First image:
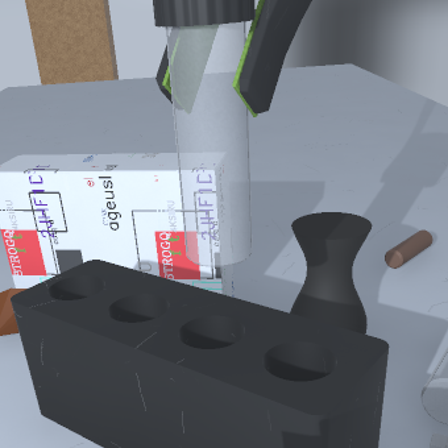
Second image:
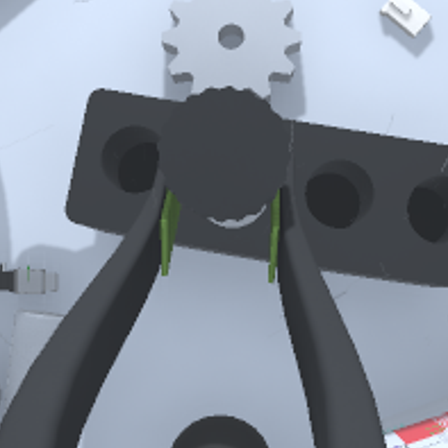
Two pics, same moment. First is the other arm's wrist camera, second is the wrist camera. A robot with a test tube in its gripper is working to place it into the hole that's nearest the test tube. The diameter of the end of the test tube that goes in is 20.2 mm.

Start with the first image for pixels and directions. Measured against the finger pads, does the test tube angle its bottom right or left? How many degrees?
0°

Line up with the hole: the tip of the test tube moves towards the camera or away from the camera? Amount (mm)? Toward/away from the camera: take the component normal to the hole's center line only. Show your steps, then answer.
Bottom at [219, 255], hole at [211, 331]
Gap along the axis ≈ 23.4 mm
Pushed straight in, it lands at [223, 322]
Its miss has a component of 8.7 px away from the camera
Scale that way ≈ 1.51 px/mm
Offset = 8.7 / 1.51 = 5.8 mm
So: 5.8 mm towards
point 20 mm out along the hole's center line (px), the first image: [207, 273]
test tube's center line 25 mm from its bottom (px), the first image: [214, 173]
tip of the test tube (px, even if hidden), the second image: [232, 191]
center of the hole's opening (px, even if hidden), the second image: [236, 176]
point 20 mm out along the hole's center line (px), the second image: [235, 168]
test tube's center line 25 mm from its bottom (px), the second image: [230, 181]
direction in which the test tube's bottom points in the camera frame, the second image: [0.07, 0.24, 0.97]
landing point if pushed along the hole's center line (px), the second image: [234, 199]

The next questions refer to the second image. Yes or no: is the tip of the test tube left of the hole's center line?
yes
